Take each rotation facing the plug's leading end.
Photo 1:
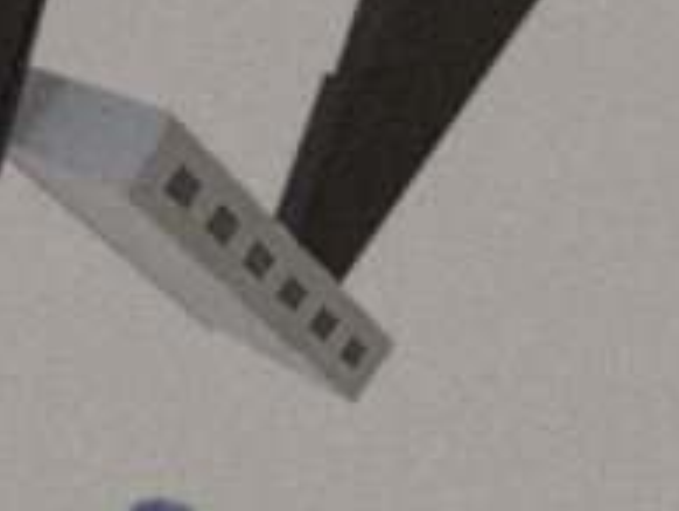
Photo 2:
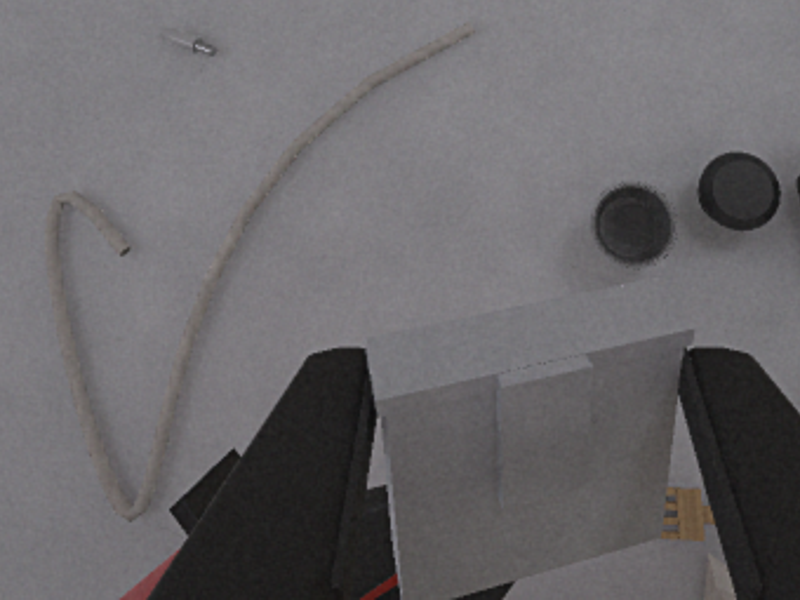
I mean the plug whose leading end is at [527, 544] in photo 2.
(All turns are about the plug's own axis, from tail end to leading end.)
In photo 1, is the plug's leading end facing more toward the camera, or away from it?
Toward

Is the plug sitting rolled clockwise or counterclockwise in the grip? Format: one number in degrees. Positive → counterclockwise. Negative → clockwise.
-16

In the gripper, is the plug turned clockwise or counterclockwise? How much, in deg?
Clockwise, 16°
